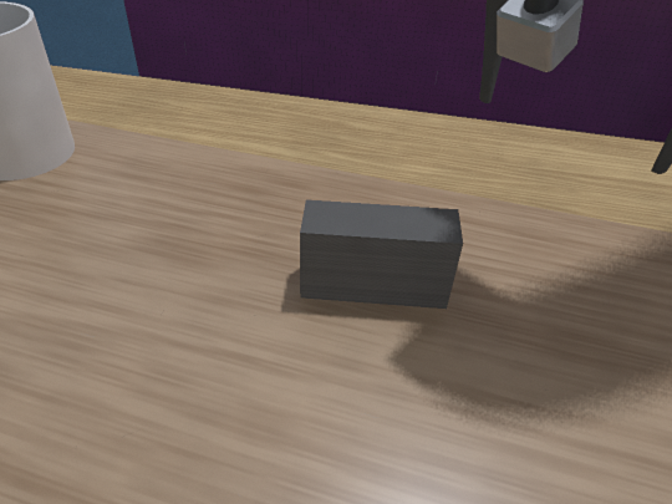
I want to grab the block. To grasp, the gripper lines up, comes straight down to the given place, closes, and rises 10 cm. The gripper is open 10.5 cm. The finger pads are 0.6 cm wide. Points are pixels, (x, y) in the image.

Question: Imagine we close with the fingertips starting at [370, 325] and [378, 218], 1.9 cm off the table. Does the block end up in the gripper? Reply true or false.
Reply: true
